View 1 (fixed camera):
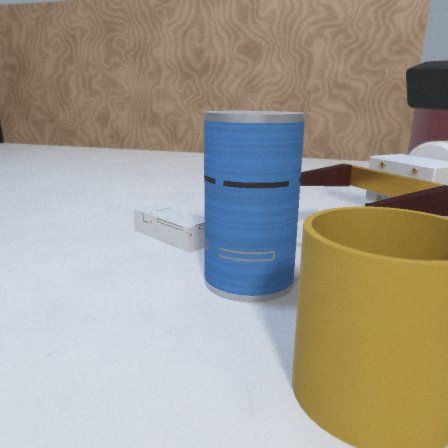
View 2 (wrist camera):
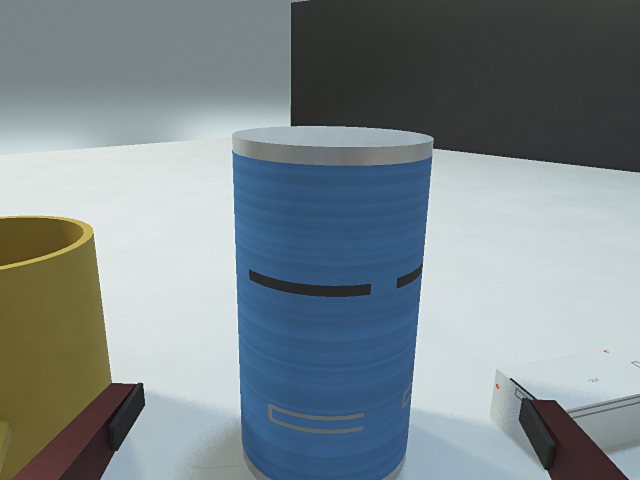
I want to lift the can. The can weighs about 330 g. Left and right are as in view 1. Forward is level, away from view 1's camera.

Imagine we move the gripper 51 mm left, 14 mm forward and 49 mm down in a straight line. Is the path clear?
No.
